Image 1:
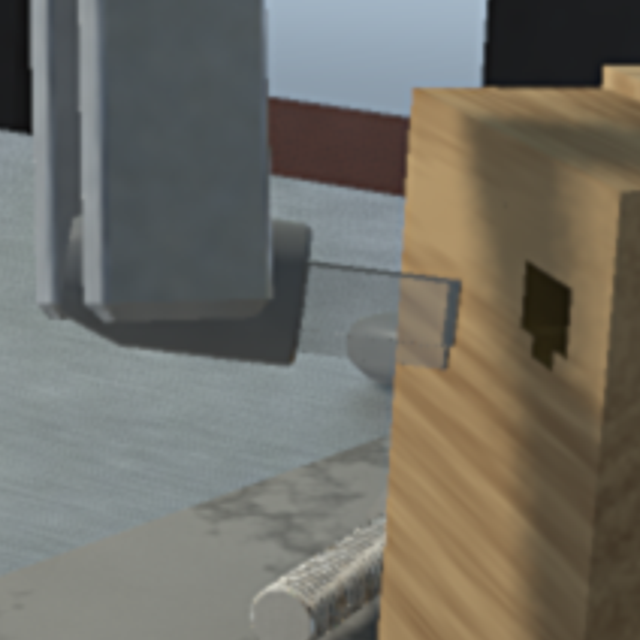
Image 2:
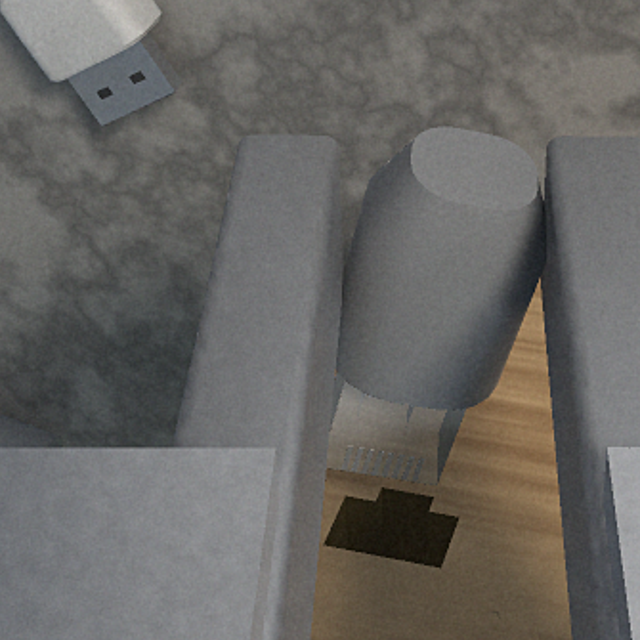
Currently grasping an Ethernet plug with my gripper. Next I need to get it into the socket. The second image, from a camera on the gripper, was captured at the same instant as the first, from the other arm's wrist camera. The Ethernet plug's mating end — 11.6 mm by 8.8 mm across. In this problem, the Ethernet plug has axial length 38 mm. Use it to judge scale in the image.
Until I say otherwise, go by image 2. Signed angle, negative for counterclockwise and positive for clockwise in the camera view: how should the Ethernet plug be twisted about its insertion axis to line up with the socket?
14.9°
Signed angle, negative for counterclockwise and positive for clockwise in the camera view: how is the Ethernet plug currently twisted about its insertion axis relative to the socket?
-14.9°
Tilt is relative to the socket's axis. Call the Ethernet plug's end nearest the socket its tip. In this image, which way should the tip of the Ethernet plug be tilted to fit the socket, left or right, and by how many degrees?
Right, 13.0 degrees
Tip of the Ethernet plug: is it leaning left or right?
Left.
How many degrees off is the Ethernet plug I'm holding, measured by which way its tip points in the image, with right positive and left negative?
-13.0°
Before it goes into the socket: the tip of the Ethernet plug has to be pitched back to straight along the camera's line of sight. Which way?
Toward the lens
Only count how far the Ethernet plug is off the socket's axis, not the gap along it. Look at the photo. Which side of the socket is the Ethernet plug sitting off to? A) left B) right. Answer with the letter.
A
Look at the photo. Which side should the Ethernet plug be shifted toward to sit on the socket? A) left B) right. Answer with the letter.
B
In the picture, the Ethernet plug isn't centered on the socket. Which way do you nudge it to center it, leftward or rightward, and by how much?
Rightward, 1.0 mm
